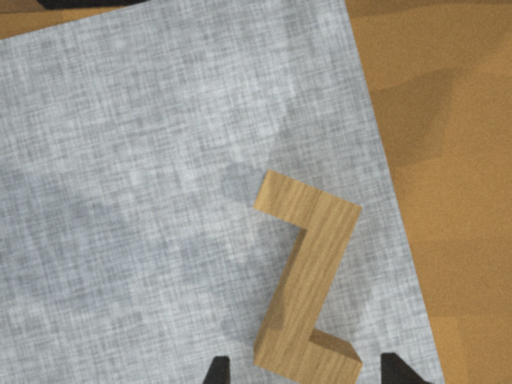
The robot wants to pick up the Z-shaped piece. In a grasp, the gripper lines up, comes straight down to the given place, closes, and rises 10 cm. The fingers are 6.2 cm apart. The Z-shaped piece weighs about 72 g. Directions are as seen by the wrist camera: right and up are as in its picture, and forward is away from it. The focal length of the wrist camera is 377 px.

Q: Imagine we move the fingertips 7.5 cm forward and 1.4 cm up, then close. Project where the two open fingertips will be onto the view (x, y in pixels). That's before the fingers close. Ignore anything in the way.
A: (238, 298) and (340, 296)

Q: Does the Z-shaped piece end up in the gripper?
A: Yes.
